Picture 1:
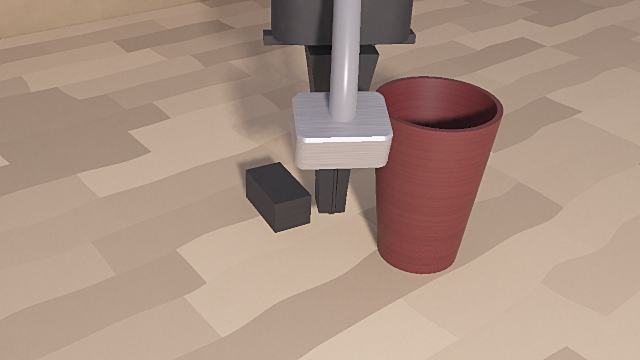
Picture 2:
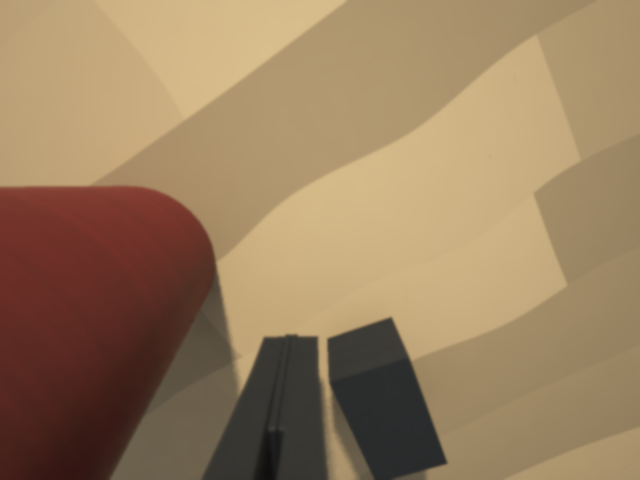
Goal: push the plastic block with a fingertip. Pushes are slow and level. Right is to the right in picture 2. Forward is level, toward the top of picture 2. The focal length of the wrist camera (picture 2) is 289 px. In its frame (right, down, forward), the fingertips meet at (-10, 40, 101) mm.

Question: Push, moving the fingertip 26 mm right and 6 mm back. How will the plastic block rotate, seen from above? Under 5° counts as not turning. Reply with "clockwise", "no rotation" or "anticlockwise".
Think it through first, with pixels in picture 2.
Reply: The push goes from (292, 355) to (367, 370).
In picture 2, it goes mostly right.
The center of mass is at (384, 397). Projected to the push's height, it's at (386, 407).
The push's line passes above the center of mass.
Pushing right, above the center of mass, turns it clockwise.
Answer: clockwise
